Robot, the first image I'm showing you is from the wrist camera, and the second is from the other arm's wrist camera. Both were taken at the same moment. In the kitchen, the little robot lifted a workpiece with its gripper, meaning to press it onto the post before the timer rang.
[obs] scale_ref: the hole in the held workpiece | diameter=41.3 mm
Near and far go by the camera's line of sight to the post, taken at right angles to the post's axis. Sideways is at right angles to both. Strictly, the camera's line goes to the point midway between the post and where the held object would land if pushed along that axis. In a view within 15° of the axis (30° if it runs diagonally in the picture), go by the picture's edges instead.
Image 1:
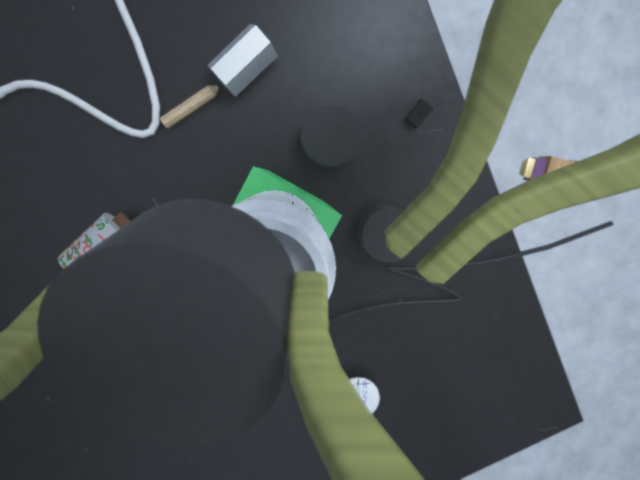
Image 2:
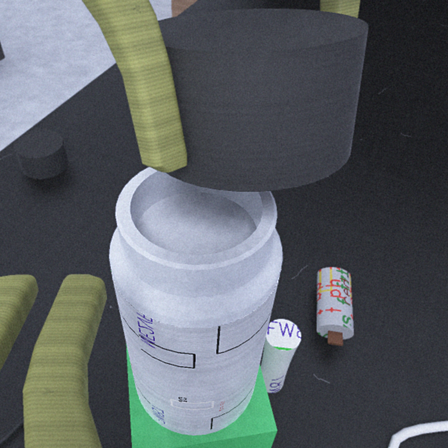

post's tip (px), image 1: (261, 284)
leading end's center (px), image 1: (205, 287)
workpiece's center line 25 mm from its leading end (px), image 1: (164, 354)
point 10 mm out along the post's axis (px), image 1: (258, 294)
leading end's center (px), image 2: (248, 145)
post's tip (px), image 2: (196, 204)
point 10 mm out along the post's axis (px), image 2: (196, 173)
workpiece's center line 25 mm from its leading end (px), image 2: (250, 29)
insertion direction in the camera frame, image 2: [-0.02, 0.67, 0.74]
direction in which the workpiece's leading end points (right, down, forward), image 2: [0.04, 0.83, 0.55]
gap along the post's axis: 14 mm
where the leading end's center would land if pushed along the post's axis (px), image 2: (243, 191)
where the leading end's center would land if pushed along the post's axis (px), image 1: (216, 272)
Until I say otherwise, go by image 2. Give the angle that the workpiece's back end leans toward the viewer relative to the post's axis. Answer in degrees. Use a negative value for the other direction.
-13.8
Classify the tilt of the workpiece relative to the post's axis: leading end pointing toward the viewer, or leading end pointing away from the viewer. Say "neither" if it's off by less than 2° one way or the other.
toward
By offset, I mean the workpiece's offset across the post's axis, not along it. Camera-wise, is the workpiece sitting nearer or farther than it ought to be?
farther
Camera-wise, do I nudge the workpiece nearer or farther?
nearer
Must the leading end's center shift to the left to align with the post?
yes
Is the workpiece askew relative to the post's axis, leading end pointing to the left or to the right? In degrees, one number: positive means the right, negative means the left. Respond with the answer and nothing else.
4.2
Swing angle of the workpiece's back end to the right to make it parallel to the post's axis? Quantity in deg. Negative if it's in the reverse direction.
4.2
